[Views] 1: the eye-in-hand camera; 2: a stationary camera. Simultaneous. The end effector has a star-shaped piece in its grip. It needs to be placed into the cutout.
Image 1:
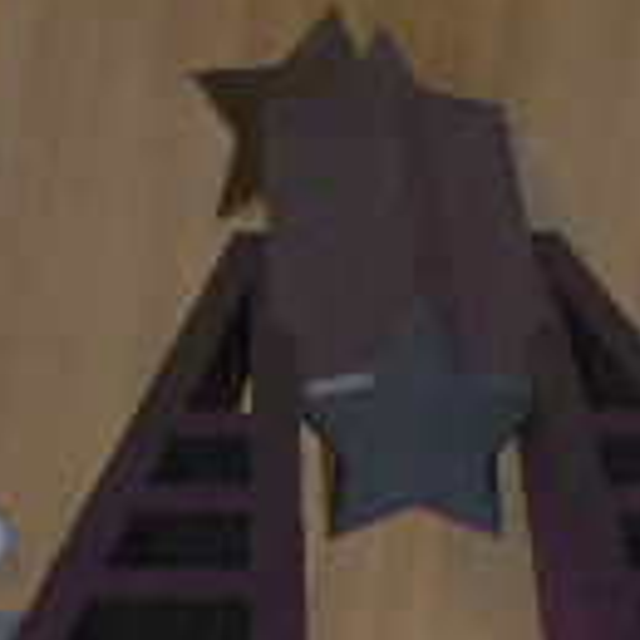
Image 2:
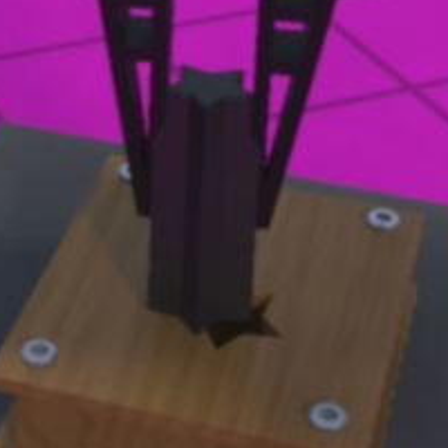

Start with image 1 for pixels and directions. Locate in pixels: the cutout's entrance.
(312, 130)
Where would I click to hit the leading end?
(380, 137)
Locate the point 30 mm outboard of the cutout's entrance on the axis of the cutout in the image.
(323, 368)
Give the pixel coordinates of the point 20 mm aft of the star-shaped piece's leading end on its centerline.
(400, 296)
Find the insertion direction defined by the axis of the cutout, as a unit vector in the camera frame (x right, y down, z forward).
[0.00, -0.24, 0.97]
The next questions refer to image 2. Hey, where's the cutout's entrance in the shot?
(229, 314)
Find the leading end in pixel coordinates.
(200, 308)
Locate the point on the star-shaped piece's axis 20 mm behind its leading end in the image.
(205, 180)
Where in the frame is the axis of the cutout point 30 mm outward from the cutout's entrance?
(240, 123)
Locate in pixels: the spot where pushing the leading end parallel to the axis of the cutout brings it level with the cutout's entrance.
(200, 310)
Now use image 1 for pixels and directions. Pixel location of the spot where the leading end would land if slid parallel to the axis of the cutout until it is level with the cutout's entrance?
(380, 134)
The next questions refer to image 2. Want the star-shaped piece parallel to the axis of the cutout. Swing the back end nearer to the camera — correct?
yes
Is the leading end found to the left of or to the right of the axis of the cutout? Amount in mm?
4.1 mm left
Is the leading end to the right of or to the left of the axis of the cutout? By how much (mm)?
4.1 mm left
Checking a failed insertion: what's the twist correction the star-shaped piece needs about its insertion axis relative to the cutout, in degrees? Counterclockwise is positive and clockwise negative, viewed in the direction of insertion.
-9°
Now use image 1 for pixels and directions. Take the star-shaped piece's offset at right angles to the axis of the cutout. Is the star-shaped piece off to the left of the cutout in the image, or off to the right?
It's off to the right.
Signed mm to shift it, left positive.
4.1 mm
